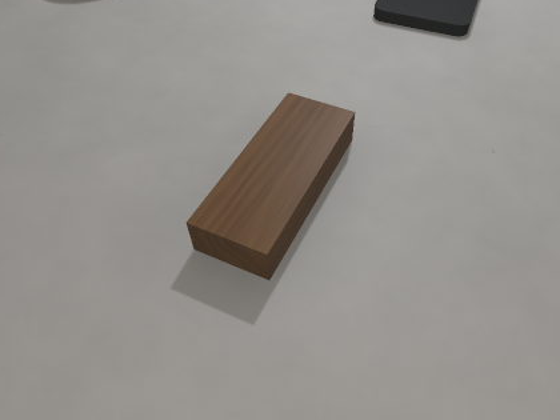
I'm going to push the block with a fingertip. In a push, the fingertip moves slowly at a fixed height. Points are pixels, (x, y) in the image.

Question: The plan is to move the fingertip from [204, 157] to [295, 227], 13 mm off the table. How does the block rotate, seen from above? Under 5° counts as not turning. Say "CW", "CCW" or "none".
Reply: CCW
